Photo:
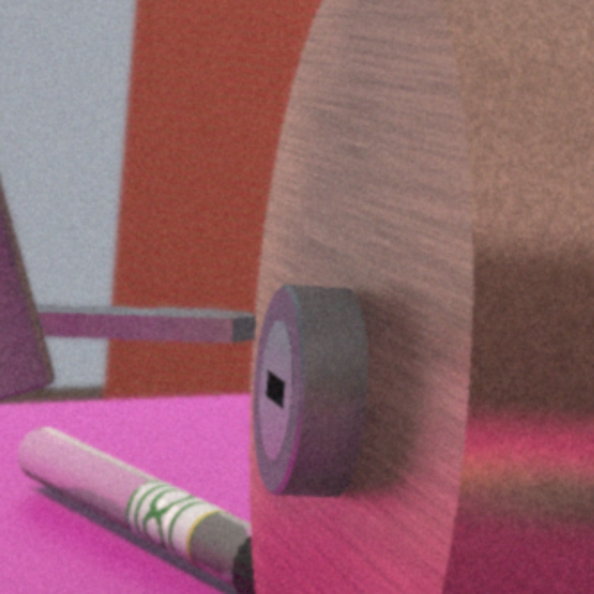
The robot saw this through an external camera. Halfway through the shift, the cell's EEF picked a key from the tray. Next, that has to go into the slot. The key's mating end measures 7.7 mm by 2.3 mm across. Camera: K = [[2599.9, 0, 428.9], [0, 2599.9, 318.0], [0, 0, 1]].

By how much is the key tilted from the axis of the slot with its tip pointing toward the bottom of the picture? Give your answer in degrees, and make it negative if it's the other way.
-2

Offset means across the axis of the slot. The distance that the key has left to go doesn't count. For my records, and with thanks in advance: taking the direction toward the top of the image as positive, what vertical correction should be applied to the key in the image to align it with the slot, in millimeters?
-6.0 mm

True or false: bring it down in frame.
True

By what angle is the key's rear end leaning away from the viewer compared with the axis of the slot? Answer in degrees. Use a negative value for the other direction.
-3

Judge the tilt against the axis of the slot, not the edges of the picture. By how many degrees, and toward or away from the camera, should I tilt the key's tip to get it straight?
3 degrees, toward the camera.

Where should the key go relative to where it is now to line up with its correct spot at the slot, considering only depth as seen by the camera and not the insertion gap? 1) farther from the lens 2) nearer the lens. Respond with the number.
1

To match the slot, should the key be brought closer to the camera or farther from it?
Farther
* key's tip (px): (252, 326)
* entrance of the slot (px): (275, 389)
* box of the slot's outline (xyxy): [266, 369, 286, 409]
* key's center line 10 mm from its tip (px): (150, 323)
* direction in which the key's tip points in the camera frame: [0.94, 0.03, 0.33]
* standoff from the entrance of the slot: 3.5 mm
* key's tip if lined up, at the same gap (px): (240, 387)
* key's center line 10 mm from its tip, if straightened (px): (149, 320)
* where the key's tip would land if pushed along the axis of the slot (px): (287, 328)
